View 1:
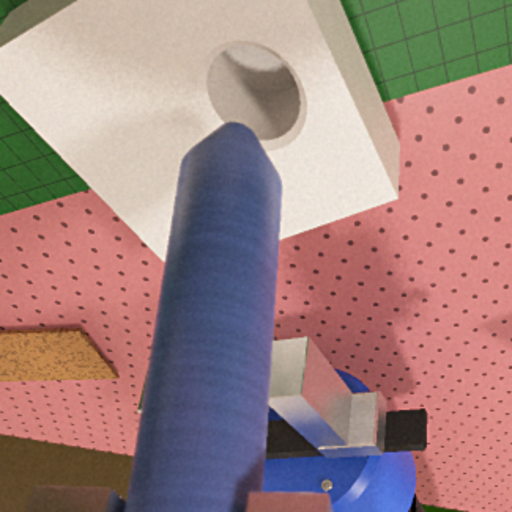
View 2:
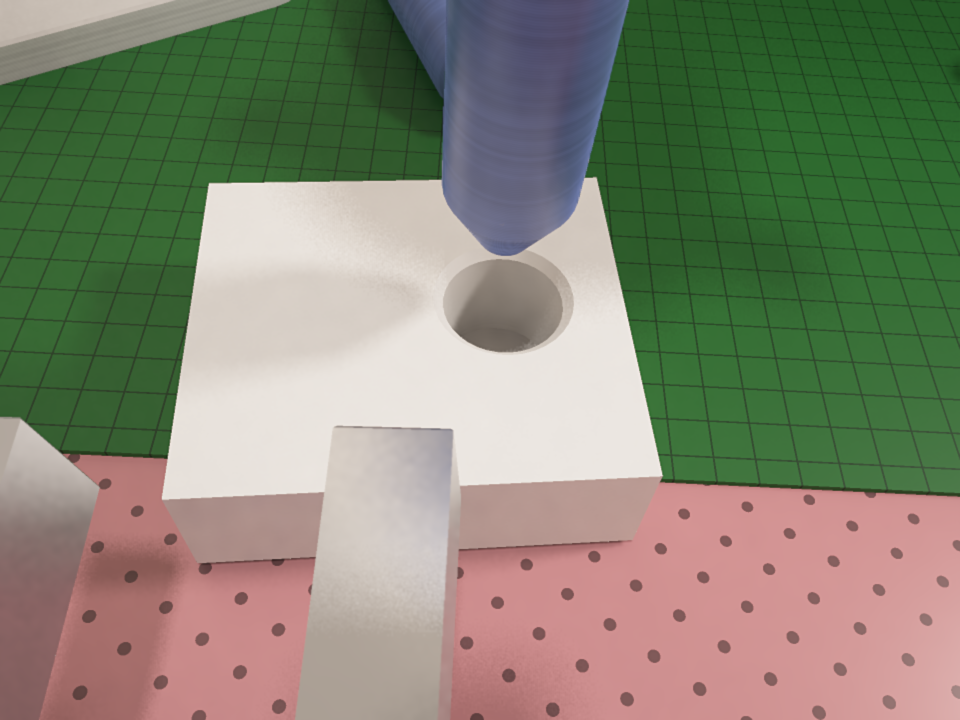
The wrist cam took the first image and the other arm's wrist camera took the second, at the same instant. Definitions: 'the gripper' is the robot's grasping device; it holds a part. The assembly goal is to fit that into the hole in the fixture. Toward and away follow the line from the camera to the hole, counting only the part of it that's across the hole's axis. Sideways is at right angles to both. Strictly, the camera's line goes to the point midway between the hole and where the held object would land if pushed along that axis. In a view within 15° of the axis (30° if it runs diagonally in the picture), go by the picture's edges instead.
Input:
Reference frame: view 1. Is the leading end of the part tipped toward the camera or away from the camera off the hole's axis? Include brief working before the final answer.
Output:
If it were straight, the part would be seen about 35° from end-on
It's seen about 41° from end-on
Its tail end leans 41 - 35 = 6° away from the camera, so its leading end points toward the camera
Final answer: toward
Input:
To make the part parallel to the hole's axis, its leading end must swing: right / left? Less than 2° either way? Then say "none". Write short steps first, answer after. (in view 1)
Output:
Leading end at (237, 140)
50 mm back along its center line: (218, 306)
If it were straight, that would be at (198, 286)
The difference has a component of 24.9 px right
At about 5.04 px/mm, that's 24.9 / 5.04 = 4.9 mm
Its tail end leans asin(4.9 / 50) = 6° that way, so its leading end points left
Final answer: right
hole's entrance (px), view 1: (253, 100)
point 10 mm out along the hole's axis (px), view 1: (247, 122)
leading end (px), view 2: (504, 233)
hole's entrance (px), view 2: (503, 297)
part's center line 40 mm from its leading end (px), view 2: (526, 70)
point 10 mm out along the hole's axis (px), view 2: (507, 264)
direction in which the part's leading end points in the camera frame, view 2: [-0.06, 0.47, 0.88]
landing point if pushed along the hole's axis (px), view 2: (498, 295)
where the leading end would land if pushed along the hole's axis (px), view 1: (247, 99)
